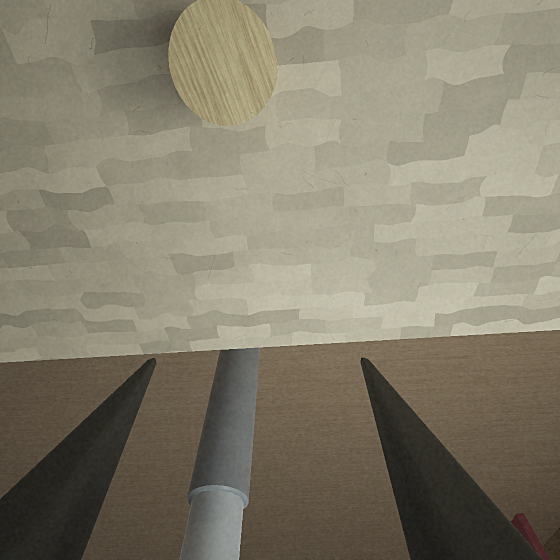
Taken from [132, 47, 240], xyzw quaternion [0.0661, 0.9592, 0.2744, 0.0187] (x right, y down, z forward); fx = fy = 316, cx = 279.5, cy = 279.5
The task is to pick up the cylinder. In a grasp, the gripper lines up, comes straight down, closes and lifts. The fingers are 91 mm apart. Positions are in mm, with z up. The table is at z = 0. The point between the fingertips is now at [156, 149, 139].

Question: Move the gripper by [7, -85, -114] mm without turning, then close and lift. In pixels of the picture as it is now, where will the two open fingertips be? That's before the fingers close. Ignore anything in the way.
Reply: [159, 124] and [308, 124]

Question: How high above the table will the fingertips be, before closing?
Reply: 25 mm

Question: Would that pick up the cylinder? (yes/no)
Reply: no

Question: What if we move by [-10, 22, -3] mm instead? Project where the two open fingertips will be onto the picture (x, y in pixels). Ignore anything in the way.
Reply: [193, 387] and [380, 386]

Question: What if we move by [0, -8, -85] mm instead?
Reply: [194, 255] and [332, 254]

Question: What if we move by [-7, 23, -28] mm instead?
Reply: [198, 351] and [362, 350]

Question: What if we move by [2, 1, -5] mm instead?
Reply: [157, 354] and [354, 354]
